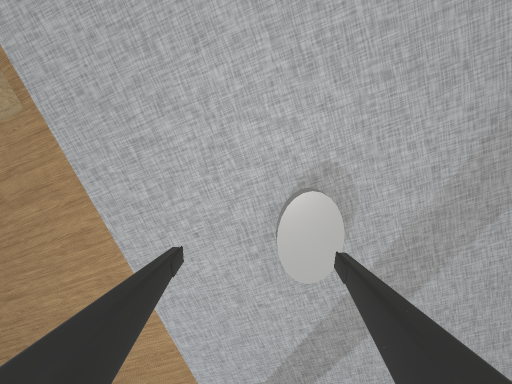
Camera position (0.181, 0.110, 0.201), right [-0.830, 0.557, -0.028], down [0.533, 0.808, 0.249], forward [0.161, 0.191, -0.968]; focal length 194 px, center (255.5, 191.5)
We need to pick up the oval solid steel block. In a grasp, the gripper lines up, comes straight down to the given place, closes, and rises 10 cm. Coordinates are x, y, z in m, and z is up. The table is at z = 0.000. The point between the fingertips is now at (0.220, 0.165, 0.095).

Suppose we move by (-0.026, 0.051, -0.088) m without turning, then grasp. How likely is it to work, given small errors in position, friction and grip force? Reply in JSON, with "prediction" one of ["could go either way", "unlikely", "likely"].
{"prediction": "likely"}

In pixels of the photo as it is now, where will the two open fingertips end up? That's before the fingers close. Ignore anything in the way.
(262, 232) and (349, 235)

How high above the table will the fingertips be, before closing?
0.007 m
